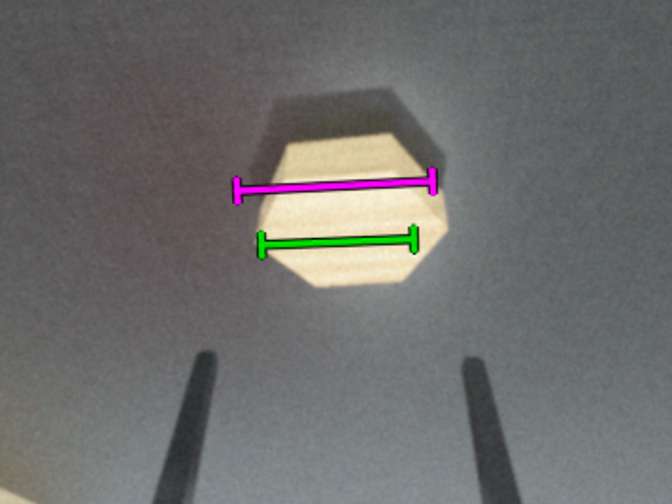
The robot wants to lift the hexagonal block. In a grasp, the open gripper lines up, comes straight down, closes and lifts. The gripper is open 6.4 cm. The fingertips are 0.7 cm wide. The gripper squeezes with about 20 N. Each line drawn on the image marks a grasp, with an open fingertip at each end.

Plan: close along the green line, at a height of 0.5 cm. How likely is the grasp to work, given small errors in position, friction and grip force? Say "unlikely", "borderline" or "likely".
unlikely
